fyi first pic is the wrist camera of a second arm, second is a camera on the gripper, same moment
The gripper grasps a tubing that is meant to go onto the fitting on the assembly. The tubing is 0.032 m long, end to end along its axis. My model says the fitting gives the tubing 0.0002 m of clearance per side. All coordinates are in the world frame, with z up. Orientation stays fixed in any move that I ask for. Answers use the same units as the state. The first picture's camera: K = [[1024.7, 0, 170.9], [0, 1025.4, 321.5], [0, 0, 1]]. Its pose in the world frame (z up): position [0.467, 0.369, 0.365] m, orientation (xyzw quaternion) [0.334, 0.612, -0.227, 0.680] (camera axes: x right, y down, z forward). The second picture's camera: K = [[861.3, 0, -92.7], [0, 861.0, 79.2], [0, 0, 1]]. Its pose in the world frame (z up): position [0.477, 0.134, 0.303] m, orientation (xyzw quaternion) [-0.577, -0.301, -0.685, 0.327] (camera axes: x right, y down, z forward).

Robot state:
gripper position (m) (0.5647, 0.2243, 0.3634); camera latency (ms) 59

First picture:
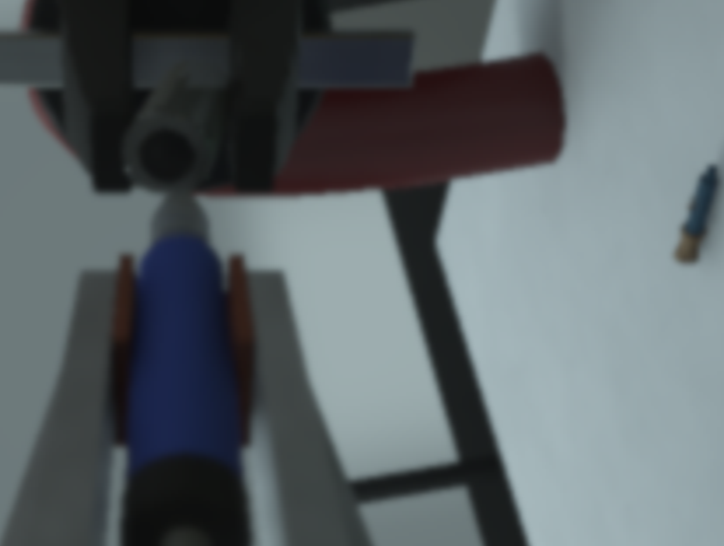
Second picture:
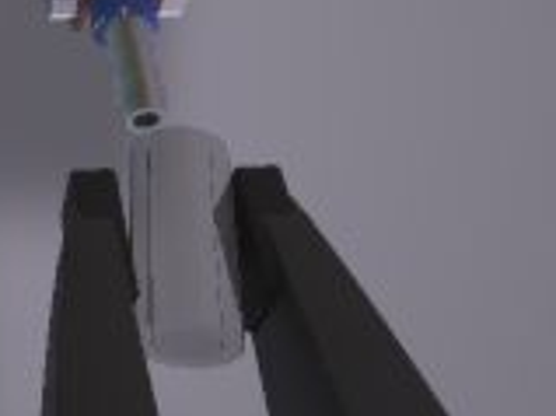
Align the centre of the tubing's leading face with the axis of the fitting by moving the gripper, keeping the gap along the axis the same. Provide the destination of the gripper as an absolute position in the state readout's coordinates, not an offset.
(0.5703, 0.2257, 0.3623)
